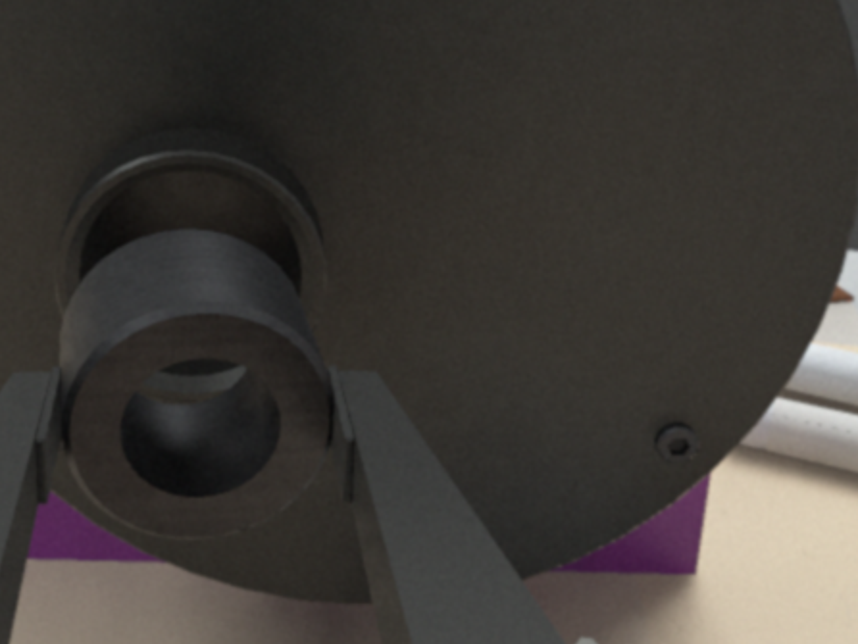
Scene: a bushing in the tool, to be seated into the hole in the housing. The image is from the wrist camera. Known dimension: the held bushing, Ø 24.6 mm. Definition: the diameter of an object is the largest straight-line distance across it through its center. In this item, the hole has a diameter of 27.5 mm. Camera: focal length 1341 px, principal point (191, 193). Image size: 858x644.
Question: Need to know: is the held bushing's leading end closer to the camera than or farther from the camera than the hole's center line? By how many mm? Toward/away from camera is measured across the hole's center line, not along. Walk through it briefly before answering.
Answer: Leading end at (183, 342), hole at (189, 281)
Gap along the axis ≈ 28.9 mm
Pushed straight in, it lands at (196, 235)
Its miss has a component of 46.9 px closer to the camera
Scale that way ≈ 7.63 px/mm
Offset = 46.9 / 7.63 = 6.1 mm
Answer: 6.1 mm closer
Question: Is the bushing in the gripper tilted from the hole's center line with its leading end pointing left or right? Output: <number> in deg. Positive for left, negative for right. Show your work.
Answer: Leading end at (183, 342)
10 mm back along its center line: (193, 393)
If it were straight, that would be at (178, 390)
The difference has a component of 15.8 px right
At about 10.76 px/mm, that's 15.8 / 10.76 = 1.5 mm
Its rear end leans asin(1.5 / 10) = 9° that way, so its leading end points left
Answer: 9
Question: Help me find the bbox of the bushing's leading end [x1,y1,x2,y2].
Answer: [60, 230, 304, 447]
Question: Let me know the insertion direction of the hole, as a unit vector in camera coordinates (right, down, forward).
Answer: [0.05, -0.34, 0.94]
